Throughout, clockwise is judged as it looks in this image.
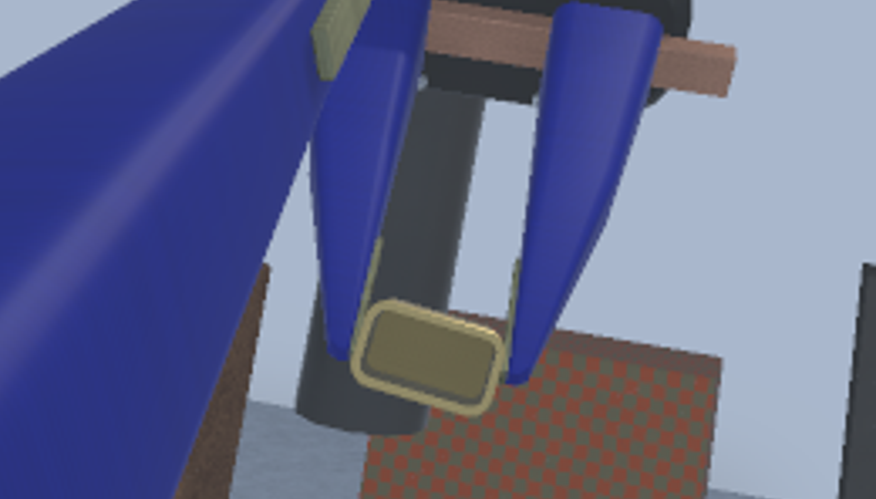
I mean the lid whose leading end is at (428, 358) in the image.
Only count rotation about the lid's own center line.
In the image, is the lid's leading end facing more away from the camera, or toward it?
toward
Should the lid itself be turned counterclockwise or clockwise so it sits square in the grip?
counterclockwise
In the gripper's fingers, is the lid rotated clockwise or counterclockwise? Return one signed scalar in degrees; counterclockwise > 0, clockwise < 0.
-8
